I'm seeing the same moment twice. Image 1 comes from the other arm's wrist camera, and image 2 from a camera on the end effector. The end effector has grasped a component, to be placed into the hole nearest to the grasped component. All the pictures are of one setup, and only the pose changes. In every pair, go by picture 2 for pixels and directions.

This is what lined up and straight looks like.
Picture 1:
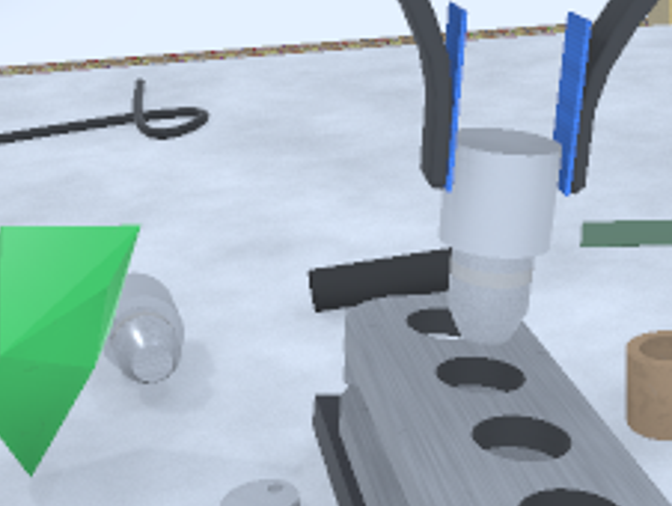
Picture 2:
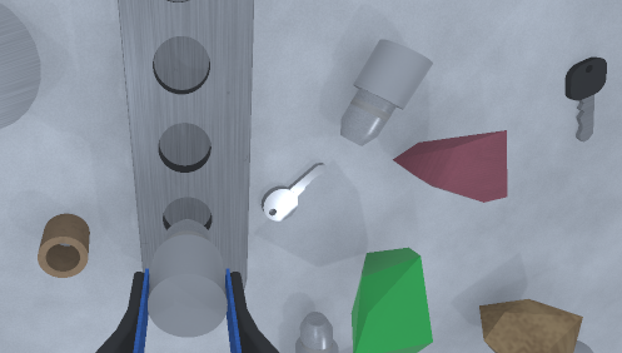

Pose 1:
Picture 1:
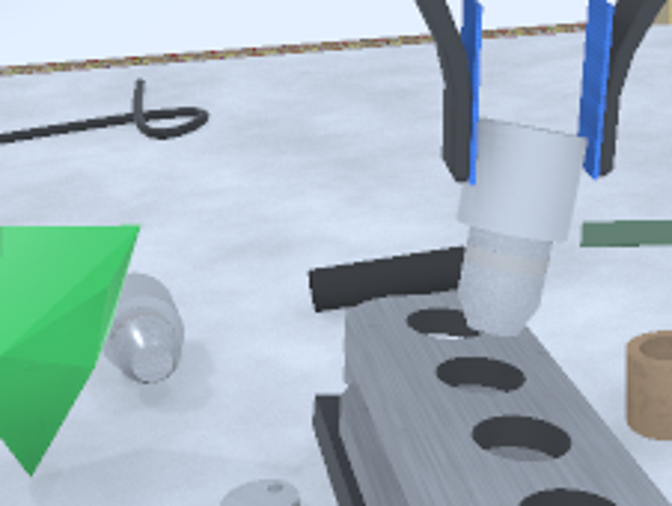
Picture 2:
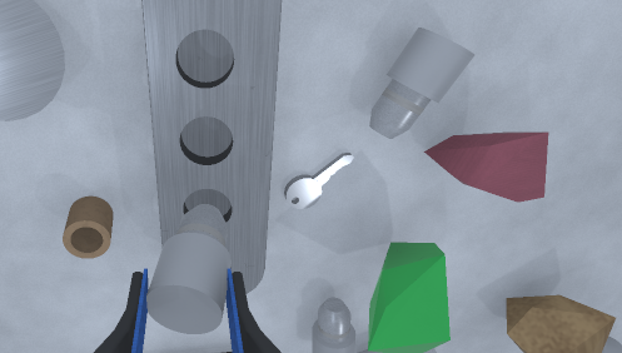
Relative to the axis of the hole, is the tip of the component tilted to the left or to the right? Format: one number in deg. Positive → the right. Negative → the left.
7

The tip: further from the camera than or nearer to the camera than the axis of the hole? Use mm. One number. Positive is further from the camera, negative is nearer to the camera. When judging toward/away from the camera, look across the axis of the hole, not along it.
-6.8

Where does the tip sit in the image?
(206, 214)

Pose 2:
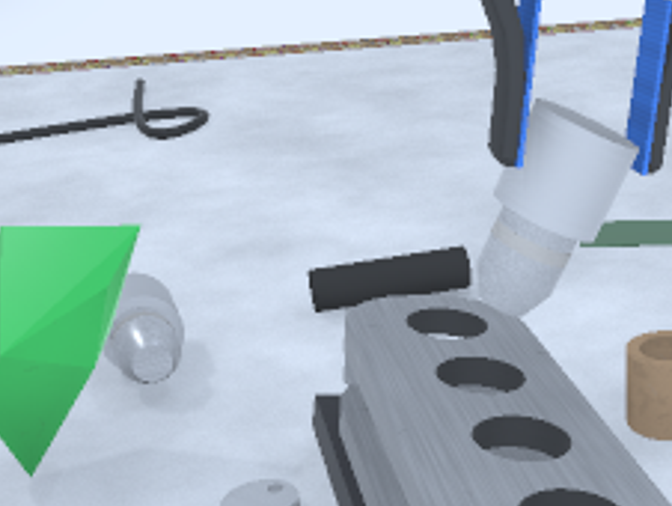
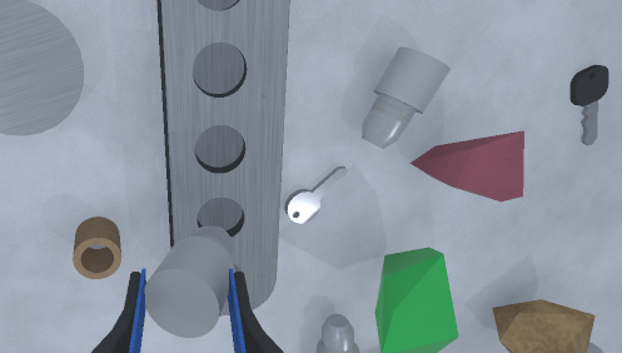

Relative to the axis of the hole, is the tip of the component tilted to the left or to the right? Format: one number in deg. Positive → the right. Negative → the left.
18

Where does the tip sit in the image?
(216, 239)

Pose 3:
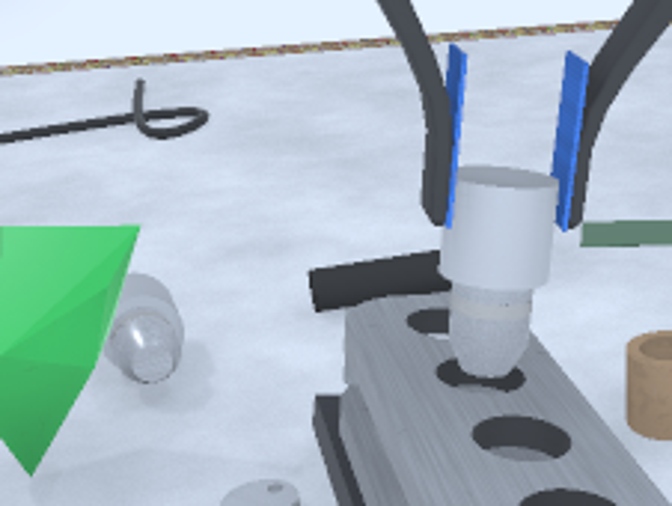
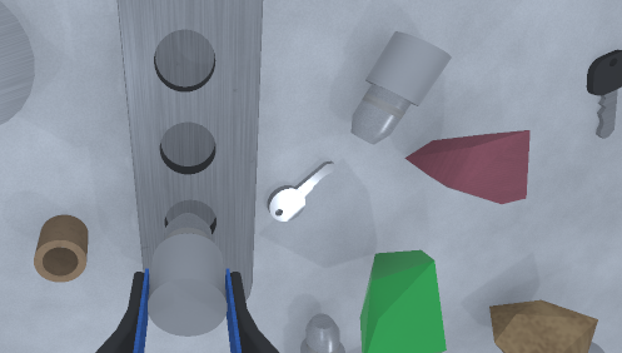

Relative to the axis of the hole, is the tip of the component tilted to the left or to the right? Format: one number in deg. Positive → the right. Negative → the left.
0

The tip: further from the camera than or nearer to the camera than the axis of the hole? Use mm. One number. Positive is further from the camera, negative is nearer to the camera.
0.0

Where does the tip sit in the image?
(188, 224)

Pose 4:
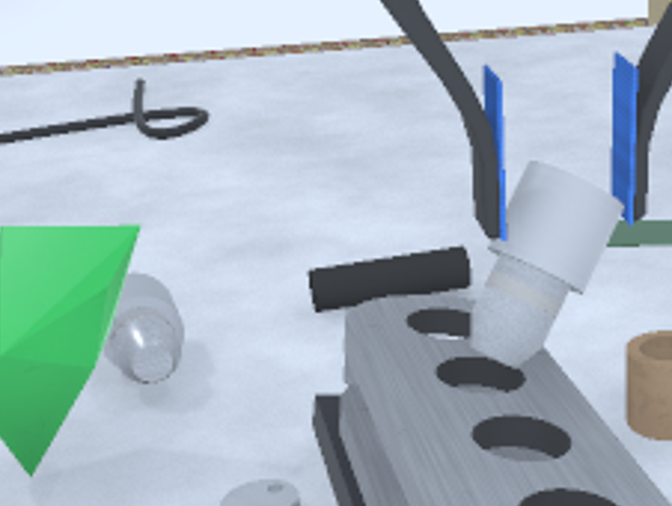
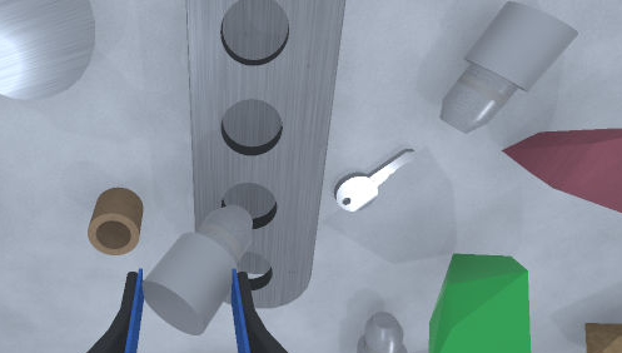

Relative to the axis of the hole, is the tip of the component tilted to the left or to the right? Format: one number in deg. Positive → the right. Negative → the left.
25

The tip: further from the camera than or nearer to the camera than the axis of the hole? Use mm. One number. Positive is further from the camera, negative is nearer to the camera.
2.6

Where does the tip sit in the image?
(239, 216)
